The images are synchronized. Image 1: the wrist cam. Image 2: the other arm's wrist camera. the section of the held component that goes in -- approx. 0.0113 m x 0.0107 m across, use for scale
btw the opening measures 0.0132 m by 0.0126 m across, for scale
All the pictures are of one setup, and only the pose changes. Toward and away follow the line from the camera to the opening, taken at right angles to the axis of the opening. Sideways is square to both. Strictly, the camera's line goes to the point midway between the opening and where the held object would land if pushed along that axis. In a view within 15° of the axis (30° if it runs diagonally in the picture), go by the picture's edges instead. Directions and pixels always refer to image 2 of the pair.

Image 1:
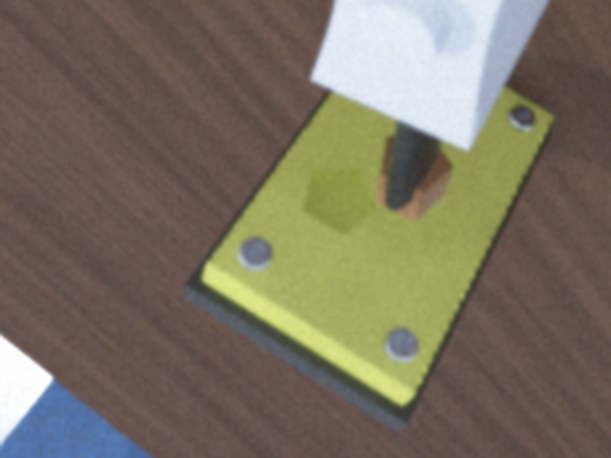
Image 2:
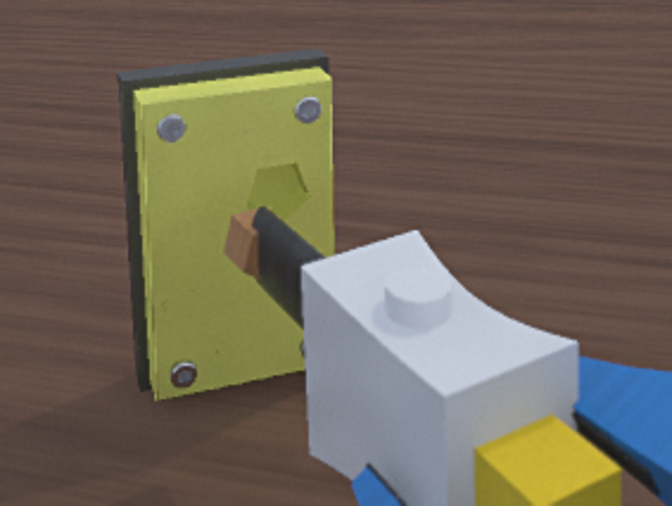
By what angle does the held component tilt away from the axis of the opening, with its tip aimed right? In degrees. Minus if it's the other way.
-10

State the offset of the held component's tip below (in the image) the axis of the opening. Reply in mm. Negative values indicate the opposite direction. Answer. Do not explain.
+1.8

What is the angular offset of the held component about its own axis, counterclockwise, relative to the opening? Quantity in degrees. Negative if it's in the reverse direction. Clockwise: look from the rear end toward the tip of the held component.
+1

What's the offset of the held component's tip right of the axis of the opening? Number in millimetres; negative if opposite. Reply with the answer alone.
-9.2
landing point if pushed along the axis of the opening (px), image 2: (232, 206)

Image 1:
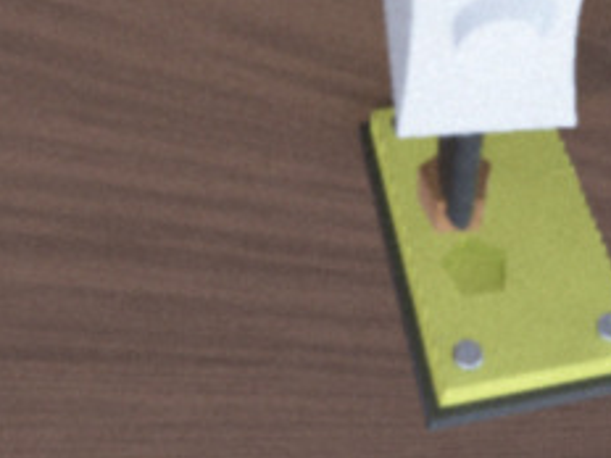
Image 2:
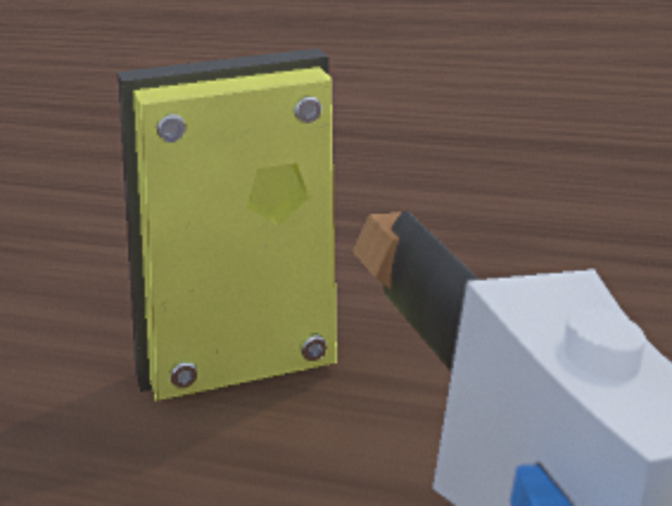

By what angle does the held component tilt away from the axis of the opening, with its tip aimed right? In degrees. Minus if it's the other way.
-4

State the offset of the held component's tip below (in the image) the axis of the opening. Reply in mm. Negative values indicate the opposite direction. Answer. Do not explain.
-3.7

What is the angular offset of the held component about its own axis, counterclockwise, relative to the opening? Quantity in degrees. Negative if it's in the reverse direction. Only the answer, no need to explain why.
-8

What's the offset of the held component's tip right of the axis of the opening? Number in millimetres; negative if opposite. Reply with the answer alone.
+9.1
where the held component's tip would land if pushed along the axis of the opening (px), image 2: (321, 169)

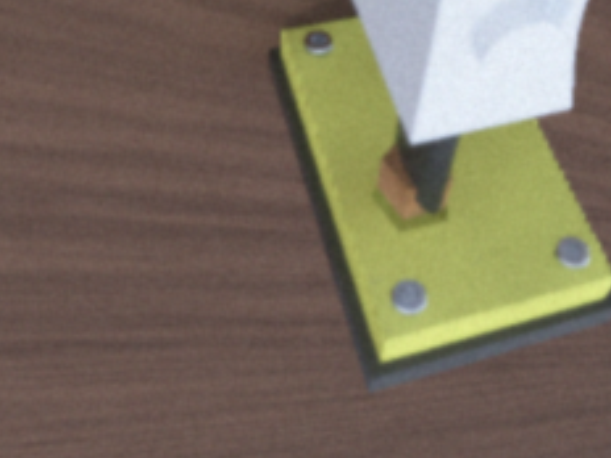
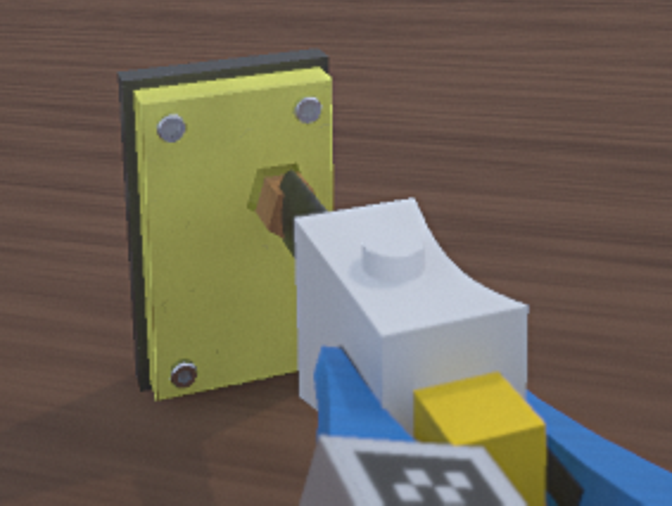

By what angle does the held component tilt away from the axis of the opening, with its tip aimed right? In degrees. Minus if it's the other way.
0

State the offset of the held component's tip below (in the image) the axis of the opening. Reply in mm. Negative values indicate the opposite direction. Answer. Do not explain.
-0.1

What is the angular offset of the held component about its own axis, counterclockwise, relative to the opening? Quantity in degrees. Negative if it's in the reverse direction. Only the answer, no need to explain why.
0

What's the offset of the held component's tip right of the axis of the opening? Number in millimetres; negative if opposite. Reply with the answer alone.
0.0
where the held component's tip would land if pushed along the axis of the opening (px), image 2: (278, 192)

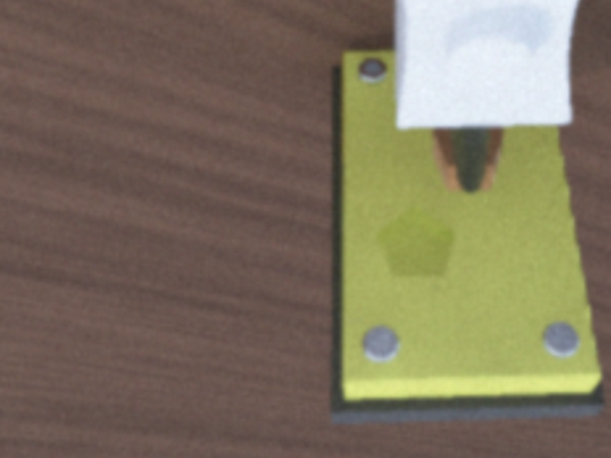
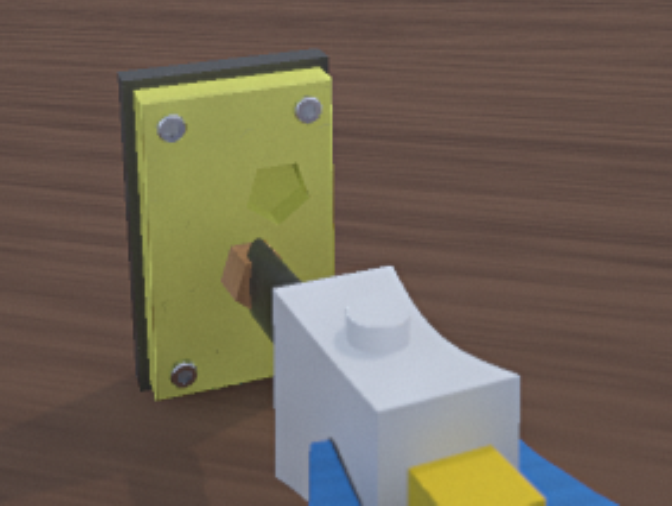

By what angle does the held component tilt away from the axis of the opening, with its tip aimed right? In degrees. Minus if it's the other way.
-6

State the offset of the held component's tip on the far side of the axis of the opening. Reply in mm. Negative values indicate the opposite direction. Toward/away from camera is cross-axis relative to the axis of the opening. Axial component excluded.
+5.4

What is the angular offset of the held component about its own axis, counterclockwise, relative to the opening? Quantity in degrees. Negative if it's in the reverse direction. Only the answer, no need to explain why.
-2

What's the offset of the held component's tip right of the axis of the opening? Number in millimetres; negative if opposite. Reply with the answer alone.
-12.6
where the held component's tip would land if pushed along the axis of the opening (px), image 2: (238, 250)

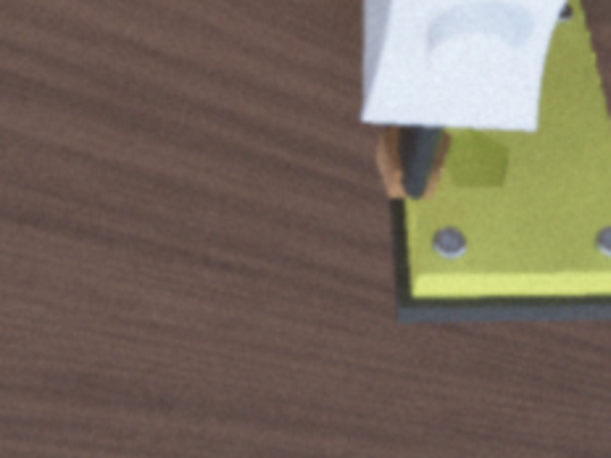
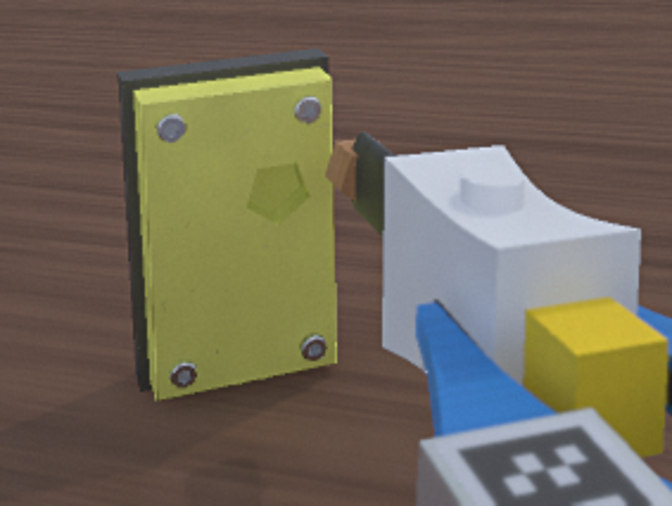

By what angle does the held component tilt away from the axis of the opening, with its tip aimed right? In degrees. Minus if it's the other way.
0

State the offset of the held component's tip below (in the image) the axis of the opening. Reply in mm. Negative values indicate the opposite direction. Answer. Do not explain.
-7.6

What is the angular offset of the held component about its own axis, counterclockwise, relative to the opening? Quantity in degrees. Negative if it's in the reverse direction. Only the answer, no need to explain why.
-3

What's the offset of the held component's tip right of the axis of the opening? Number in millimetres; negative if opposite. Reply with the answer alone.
+12.6
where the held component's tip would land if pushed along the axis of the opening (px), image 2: (338, 149)

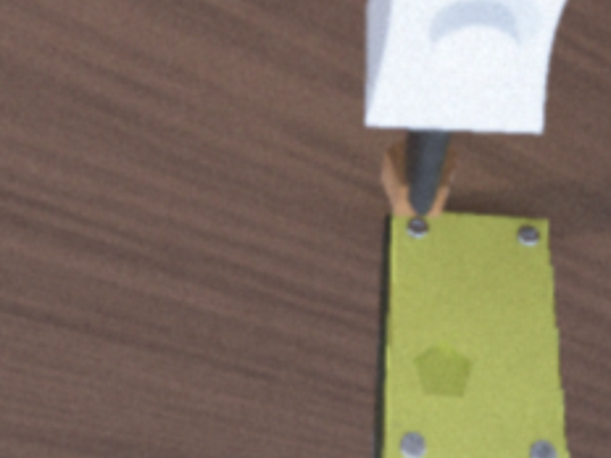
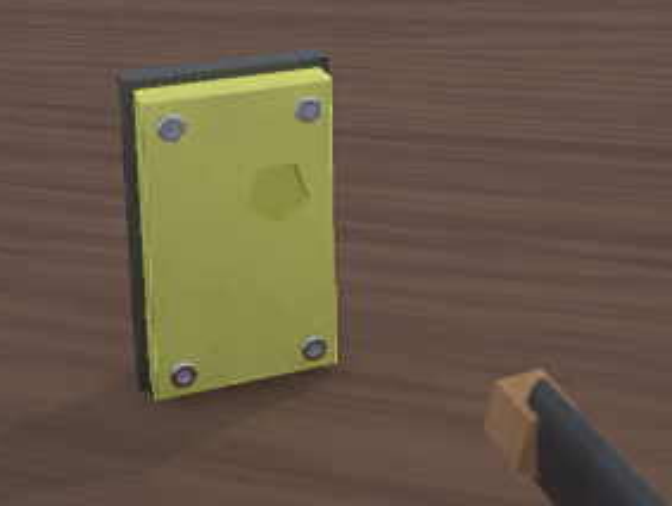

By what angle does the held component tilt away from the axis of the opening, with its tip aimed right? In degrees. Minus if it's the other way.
0

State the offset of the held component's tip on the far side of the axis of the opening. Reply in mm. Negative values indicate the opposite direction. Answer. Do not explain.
+10.9

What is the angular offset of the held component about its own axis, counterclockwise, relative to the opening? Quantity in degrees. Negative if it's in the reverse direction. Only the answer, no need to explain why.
+2

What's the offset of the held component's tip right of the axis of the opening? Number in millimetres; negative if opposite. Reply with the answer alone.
+8.7
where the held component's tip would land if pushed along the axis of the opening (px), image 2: (341, 201)
